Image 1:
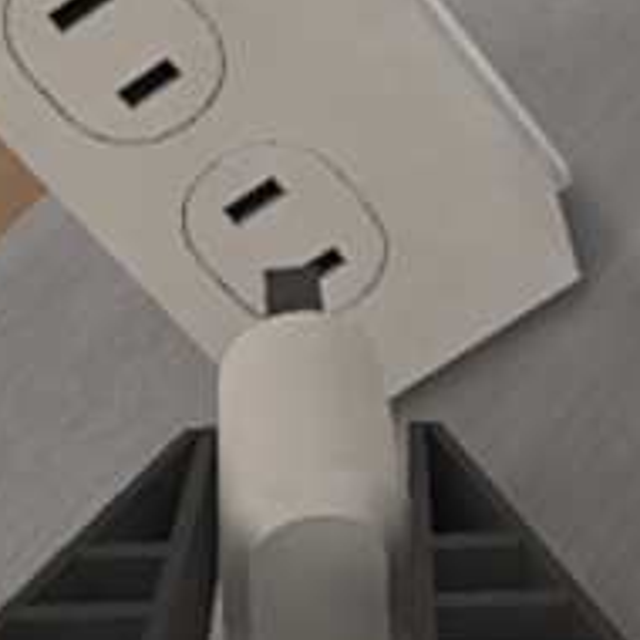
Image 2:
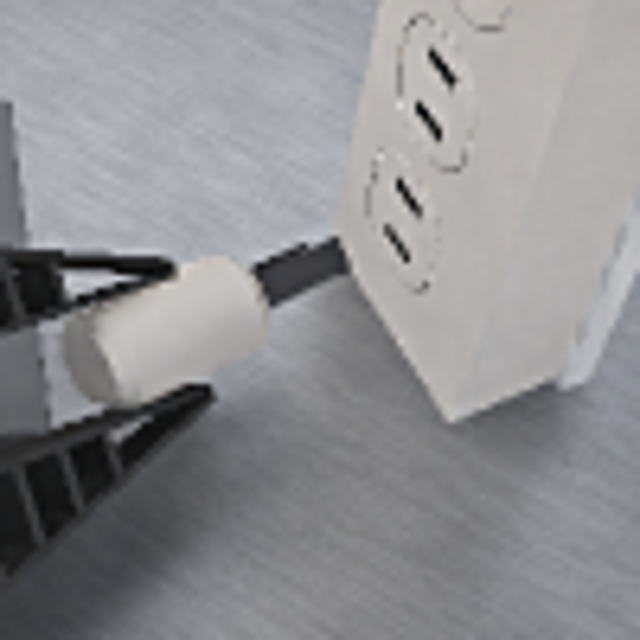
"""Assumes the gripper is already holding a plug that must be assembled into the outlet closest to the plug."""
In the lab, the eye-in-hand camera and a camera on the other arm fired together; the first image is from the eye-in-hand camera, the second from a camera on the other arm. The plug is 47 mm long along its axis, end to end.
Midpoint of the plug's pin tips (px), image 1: (292, 318)
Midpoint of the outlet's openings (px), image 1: (285, 236)
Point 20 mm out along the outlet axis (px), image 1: (280, 335)
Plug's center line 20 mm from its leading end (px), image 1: (302, 427)
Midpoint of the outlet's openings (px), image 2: (402, 221)
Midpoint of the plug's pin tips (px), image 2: (328, 255)
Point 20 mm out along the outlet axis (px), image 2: (302, 258)
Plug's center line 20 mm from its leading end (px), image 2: (230, 301)
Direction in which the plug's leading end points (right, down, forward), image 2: [0.85, -0.39, 0.35]
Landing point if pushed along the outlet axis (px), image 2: (400, 228)
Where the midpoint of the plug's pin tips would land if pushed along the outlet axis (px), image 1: (295, 248)
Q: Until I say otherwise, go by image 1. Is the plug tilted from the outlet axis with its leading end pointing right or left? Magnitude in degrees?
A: 4.2° left
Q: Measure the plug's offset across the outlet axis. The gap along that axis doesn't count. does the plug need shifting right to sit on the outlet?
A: no
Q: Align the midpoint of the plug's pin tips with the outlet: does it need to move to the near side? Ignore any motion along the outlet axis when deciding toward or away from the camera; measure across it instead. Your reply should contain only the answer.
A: Yes
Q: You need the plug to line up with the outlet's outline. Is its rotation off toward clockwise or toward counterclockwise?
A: It's off toward clockwise.
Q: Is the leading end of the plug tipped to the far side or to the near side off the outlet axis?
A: Far side
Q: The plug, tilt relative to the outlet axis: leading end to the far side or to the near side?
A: Far side
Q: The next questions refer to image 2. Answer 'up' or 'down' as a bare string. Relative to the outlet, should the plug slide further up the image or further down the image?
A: up
